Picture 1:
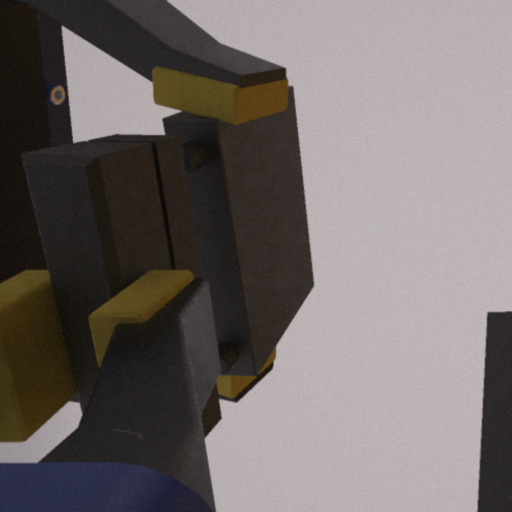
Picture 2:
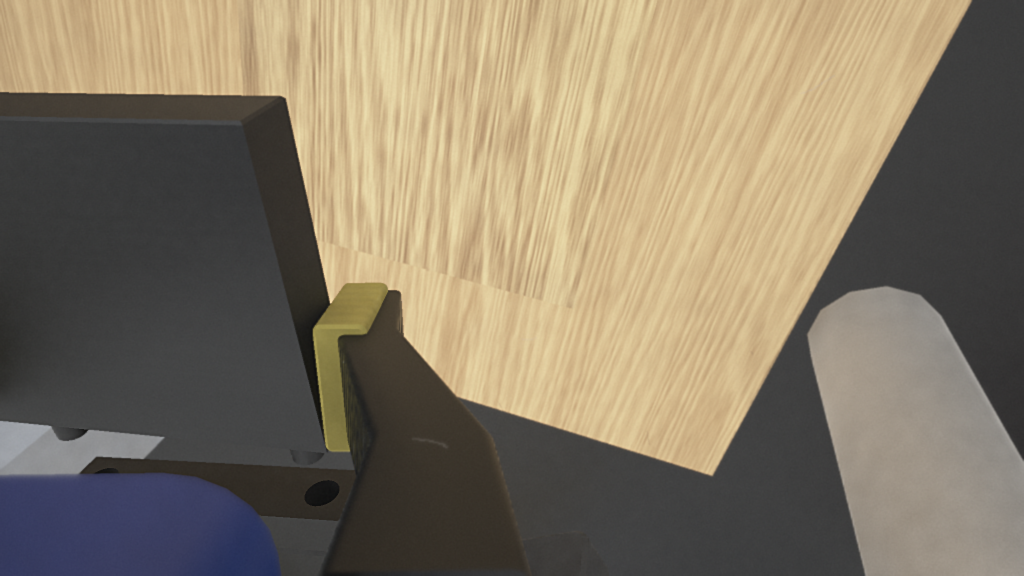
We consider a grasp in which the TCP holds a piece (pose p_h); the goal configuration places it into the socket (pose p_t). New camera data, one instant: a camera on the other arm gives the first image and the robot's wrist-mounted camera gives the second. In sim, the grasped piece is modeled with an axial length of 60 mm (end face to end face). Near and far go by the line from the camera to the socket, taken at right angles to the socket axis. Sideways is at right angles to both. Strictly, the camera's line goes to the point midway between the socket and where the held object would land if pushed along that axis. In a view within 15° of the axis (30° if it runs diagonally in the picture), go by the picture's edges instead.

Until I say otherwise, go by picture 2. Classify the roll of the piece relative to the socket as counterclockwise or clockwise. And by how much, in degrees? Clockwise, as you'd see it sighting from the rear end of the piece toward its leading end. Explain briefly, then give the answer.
Across its leading end, its midline runs from (180, 454) to (197, 432)
Matched to the socket, that would run from (180, 454) to (197, 432)
So it's rolled about 0°
Answer: 0°
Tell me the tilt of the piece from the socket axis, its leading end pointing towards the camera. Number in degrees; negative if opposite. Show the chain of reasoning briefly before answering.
If it were straight, the piece would be seen about 56° from end-on
It's seen about 51° from end-on
Its rear end leans 56 - 51 = 5° towards the camera, so its leading end points away from the camera
Answer: -5
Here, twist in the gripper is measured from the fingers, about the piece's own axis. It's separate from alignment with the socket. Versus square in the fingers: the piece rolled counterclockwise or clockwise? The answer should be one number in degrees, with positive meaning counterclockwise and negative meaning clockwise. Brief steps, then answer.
Across its leading end, its midline runs from (180, 454) to (197, 432)
Square in the fingers, that would run from (182, 454) to (195, 432)
So it's rolled about 10° clockwise
Answer: -10
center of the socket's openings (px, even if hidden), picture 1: (173, 287)
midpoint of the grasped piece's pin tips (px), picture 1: (199, 271)
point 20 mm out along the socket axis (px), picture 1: (221, 255)
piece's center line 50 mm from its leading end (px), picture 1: (275, 201)
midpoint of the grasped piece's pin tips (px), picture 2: (189, 443)
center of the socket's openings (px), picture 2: (207, 485)
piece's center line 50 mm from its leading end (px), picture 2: (79, 178)
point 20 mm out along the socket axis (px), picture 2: (171, 399)
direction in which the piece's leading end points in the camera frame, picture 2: [0.03, 0.85, 0.53]
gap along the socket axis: 10.1 mm
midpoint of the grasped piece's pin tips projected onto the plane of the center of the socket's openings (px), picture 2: (206, 485)
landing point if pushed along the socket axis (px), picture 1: (173, 288)
